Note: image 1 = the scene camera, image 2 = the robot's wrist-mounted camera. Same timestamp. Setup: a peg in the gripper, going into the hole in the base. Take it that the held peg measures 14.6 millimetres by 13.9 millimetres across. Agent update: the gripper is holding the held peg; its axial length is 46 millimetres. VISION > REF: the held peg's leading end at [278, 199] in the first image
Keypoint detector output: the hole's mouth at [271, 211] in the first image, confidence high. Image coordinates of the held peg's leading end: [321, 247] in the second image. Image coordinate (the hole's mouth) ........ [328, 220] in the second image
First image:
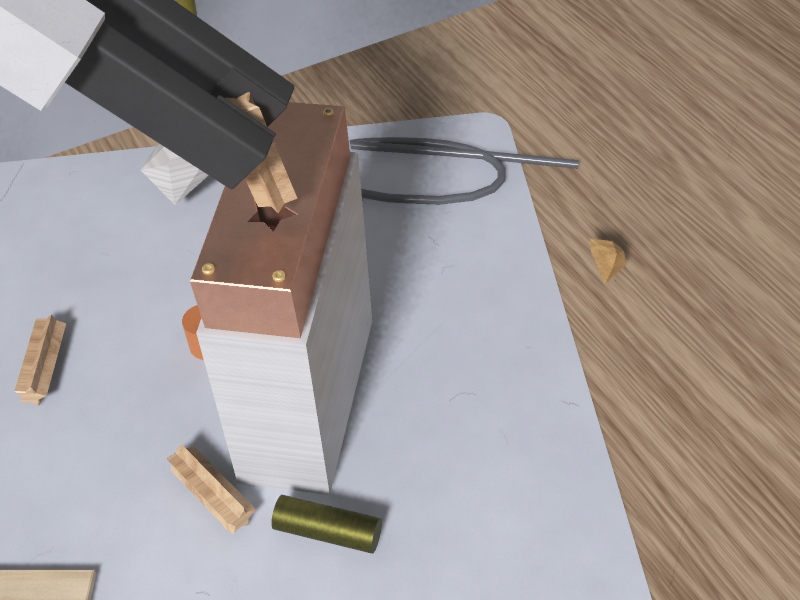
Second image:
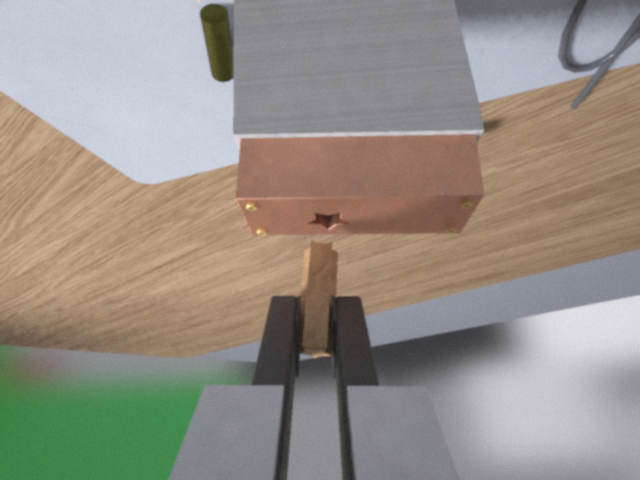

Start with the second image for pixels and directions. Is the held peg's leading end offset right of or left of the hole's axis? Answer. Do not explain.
left
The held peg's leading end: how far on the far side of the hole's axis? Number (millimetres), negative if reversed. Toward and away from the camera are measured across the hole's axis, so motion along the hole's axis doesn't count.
4.8
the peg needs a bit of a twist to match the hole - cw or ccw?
ccw
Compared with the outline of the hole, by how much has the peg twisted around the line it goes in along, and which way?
Clockwise, 3°.
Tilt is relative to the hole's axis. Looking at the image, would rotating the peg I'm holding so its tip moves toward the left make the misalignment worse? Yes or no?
No
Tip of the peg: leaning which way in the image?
Right
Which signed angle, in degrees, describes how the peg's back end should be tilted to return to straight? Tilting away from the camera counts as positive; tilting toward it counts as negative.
+8°
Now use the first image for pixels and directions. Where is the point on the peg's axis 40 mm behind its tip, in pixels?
[242, 119]
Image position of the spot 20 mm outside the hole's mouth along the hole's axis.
[263, 173]
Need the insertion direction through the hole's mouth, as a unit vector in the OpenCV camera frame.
[0.05, 0.62, 0.78]
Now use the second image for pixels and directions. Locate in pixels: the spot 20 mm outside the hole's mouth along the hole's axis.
[328, 264]
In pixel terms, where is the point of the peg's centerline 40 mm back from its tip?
[315, 337]
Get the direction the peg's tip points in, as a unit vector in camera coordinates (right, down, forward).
[0.06, -0.86, 0.51]
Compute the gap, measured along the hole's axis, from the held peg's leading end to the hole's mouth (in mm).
10.5 mm
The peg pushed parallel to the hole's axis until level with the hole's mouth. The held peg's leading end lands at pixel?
[321, 225]
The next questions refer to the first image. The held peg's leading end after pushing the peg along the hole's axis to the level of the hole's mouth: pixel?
[282, 218]
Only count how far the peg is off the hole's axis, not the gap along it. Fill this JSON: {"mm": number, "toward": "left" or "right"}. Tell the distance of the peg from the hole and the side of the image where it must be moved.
{"mm": 3.3, "toward": "left"}
